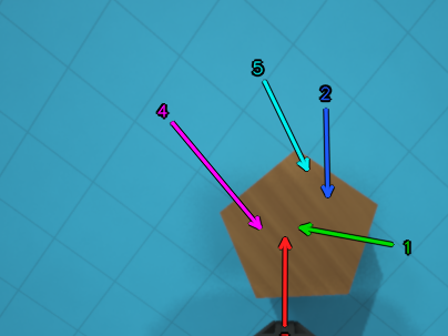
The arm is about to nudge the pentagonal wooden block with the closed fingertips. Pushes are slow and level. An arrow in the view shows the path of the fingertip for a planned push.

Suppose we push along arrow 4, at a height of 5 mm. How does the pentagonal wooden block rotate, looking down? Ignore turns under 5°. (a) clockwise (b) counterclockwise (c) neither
b
